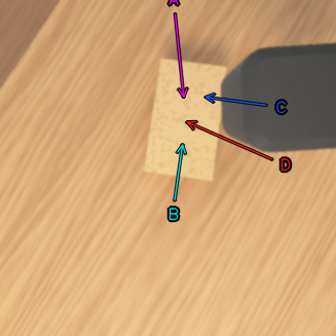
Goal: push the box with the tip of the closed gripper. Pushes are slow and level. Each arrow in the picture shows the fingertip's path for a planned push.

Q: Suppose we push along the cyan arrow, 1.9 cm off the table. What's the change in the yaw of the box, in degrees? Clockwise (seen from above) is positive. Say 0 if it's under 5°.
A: 0
